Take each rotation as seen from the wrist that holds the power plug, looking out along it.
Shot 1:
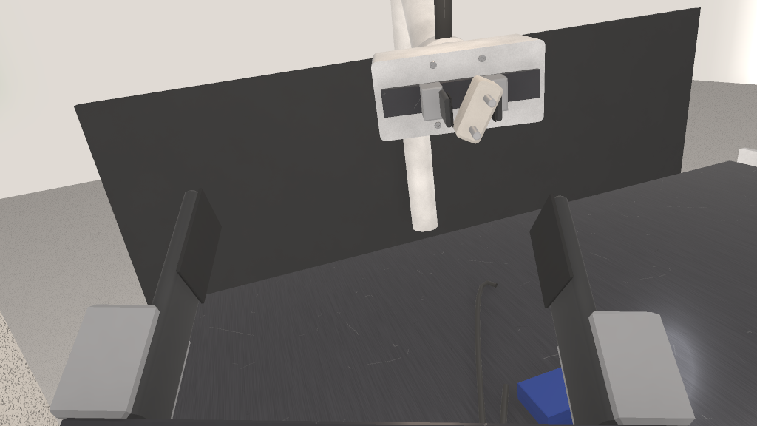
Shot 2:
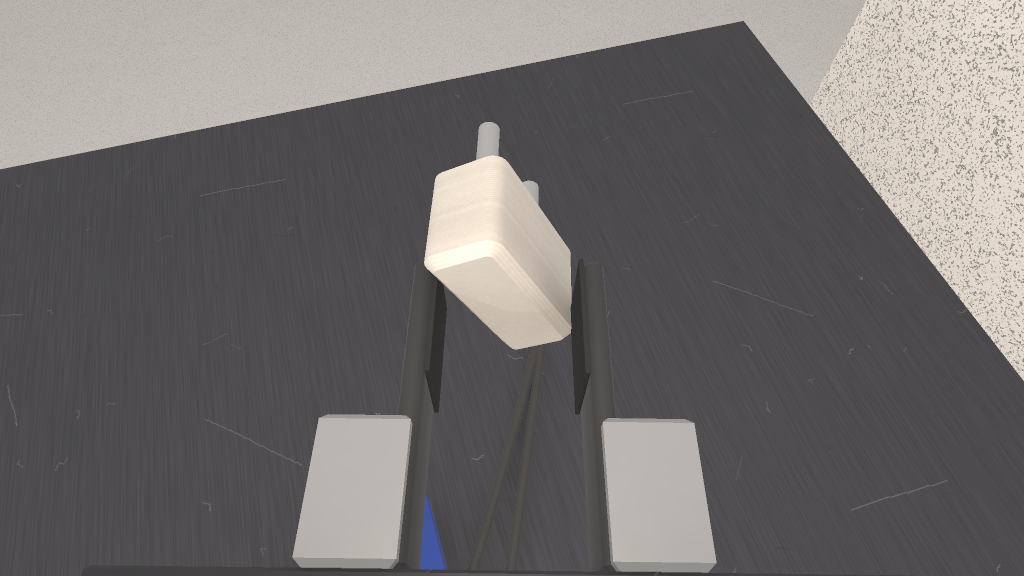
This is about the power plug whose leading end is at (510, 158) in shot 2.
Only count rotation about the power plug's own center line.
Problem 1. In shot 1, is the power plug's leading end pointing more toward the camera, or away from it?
Toward
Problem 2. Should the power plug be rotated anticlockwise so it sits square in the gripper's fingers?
No
